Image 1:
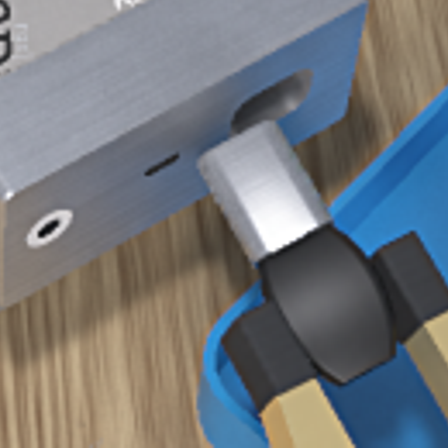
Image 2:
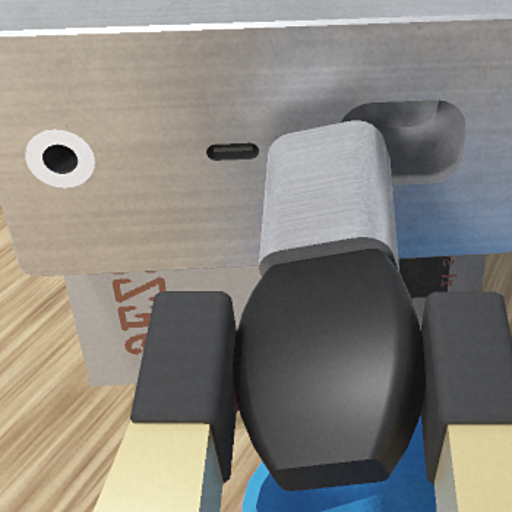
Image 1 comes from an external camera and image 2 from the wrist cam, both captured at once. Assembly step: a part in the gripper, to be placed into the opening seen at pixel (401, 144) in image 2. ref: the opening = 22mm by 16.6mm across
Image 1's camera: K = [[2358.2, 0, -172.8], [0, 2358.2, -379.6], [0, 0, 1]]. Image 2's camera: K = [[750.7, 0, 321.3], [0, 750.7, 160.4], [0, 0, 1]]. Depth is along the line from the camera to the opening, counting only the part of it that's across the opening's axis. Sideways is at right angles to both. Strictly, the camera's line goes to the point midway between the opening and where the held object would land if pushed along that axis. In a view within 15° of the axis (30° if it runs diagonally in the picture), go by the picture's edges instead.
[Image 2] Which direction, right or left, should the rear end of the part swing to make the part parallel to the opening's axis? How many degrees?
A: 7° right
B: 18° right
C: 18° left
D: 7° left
A

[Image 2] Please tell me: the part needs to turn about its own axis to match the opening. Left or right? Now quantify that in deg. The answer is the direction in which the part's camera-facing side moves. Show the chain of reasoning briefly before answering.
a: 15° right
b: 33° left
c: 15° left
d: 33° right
Across its leading end, its midline runs from (277, 166) to (383, 145)
Matched to the opening, that would run from (274, 155) to (384, 155)
So it's rolled about 15° left
=> a

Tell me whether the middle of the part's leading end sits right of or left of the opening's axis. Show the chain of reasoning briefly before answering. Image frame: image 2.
Leading end at (329, 155), opening at (401, 144)
Gap along the axis ≈ 4.2 mm
Pushed straight in, it lands at (327, 143)
Its miss has a component of 71.6 px left
Scale that way ≈ 5.82 px/mm
Offset = 71.6 / 5.82 = 12.3 mm
=> Left

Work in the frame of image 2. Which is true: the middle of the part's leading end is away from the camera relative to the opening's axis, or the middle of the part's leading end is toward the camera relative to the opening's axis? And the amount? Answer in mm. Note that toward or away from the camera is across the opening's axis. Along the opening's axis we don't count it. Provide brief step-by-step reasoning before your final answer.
Image 2: leading end at (329, 155), opening at (401, 144)
Image 1: leading end at (236, 143), opening at (271, 104)
Let g be the gap along the axis, d the offset away from image 2's camera, and s the offset to the right in image 2
s ≈ -12.3 mm
In image 2 it looks -1.8 mm out along the axis: 0.52 g + 0.85 d + 0.08 s = -1.8
In image 1 it looks 1.6 mm out along the axis: 0.92 g + 0.38 d + 0.08 s = 1.6
Solving: g = 4.3 mm, d = -3.6 mm
=> Toward, 3.6 mm

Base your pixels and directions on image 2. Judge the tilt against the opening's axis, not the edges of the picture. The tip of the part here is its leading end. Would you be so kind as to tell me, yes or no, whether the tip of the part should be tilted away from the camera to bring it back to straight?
Yes

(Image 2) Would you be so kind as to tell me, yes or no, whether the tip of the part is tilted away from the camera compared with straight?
No

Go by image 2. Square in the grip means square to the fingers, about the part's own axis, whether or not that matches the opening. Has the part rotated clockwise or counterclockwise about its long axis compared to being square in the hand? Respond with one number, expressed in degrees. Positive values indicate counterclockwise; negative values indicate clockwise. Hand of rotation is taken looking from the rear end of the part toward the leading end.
15
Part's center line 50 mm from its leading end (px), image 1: (358, 356)
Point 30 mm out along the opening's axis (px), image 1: (358, 209)
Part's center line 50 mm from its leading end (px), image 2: (329, 448)
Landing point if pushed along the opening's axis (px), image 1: (224, 128)

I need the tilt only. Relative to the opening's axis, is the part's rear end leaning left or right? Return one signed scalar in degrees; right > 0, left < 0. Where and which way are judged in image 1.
-9

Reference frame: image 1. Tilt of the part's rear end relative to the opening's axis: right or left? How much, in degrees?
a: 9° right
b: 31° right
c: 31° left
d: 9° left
d
